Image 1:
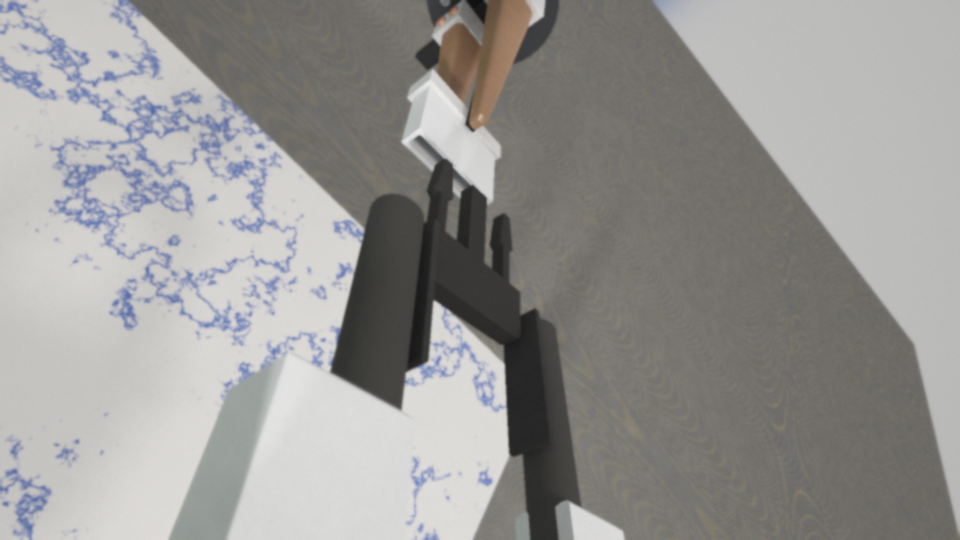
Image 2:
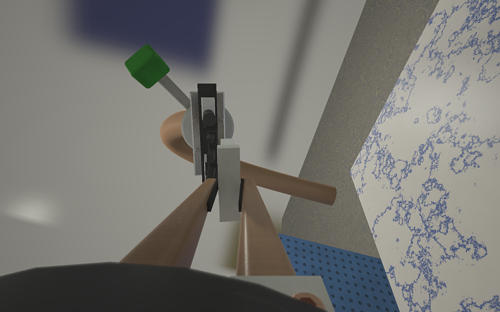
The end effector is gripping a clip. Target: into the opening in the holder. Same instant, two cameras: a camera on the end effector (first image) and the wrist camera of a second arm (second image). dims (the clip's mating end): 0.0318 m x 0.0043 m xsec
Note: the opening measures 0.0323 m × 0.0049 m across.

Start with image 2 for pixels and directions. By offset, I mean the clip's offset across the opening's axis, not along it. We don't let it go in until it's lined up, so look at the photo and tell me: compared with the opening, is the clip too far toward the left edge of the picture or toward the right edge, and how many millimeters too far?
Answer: Toward the left edge, 11.9 mm
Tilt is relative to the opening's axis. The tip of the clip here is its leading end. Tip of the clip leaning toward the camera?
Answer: Yes
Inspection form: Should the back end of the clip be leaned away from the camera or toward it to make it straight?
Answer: The back end should be leaned 3° toward the camera.
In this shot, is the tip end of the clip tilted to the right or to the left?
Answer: It's tilted to the left.
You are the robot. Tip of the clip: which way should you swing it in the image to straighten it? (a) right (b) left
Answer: a
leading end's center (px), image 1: (474, 193)
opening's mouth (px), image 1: (449, 173)
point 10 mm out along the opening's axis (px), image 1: (446, 193)
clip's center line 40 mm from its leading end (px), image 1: (466, 312)
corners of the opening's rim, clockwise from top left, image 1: (408, 142), (419, 134), (486, 201), (475, 207)
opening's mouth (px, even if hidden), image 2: (227, 166)
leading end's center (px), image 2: (209, 158)
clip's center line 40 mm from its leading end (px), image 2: (213, 149)
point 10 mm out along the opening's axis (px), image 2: (227, 162)
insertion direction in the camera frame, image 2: [0.11, 0.24, -0.96]
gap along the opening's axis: 19.4 mm
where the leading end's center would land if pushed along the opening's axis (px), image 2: (208, 166)
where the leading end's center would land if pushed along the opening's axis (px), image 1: (477, 153)
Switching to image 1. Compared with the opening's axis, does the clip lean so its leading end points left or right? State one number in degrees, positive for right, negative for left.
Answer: -1
